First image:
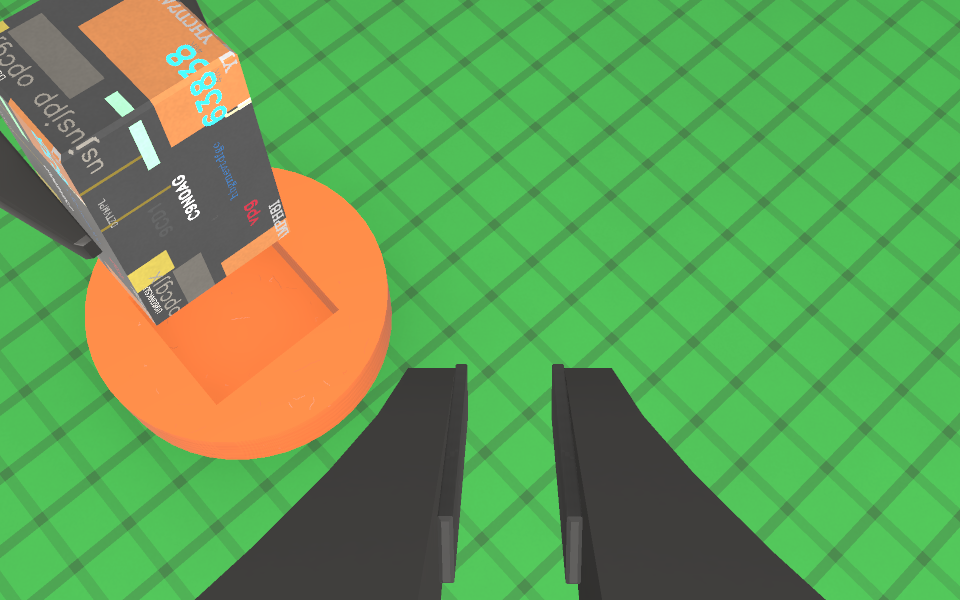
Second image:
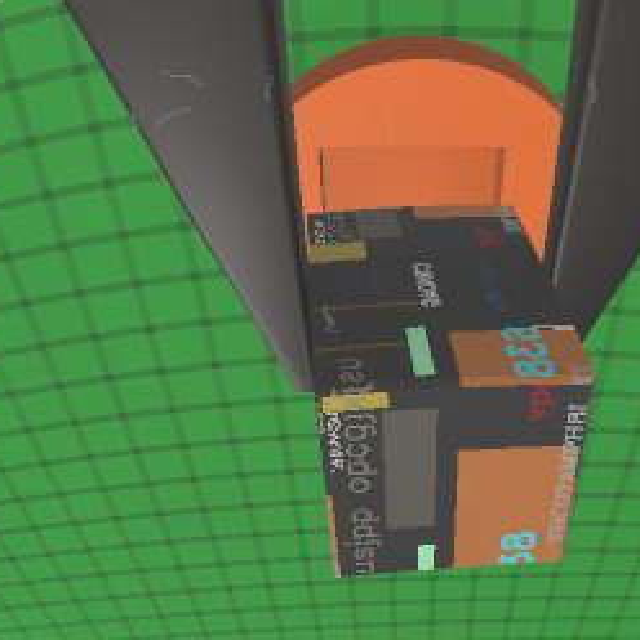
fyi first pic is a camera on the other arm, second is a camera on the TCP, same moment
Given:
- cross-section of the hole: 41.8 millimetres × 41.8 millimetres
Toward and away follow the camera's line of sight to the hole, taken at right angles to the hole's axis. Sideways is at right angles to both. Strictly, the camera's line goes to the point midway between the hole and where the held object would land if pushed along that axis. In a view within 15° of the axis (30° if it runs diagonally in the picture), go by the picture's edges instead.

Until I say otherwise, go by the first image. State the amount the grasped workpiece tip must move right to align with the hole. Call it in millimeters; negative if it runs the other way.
2.8
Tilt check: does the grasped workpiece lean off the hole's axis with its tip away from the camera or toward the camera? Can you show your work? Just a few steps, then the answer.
If it were straight, the grasped workpiece would be seen about 31° from end-on
It's seen about 38° from end-on
Its rear end leans 38 - 31 = 7° away from the camera, so its tip points toward the camera
Answer: Toward
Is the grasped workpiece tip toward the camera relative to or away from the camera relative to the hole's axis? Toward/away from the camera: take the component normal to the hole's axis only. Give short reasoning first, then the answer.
The first image: tip at [180, 229], hole at [233, 303]
The second image: tip at [410, 288], hole at [411, 219]
Let g be the gap along the axis, d the offset away from the first image's camera, and s the offset to the right in the first image
s ≈ -2.8 mm
In the first image it looks 21.8 mm out along the axis: 0.44 g + 0.9 d + 0.01 s = 21.8
In the second image it looks 14.6 mm out along the axis: 0.5 g - 0.83 d + 0.23 s = 14.6
Solving: g = 39.1 mm, d = 5.2 mm
Answer: Away
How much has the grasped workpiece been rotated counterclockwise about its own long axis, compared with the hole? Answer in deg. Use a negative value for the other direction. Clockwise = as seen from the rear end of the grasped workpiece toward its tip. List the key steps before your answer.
Across its tip, its midline runs from [116, 273] to [241, 188]
Matched to the hole, that would run from [115, 272] to [242, 189]
So it's rolled about 1° counterclockwise
Answer: 1
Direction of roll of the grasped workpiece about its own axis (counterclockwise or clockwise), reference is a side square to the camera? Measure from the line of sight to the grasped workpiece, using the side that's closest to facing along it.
Counterclockwise
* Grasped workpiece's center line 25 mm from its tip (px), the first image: [151, 167]
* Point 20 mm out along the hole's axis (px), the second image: [414, 262]
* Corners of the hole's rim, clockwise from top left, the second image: [318, 147], [506, 147], [491, 287], [327, 289]
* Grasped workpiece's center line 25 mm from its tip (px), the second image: [425, 352]
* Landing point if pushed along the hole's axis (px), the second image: [403, 200]
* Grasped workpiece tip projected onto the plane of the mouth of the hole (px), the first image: [216, 293]
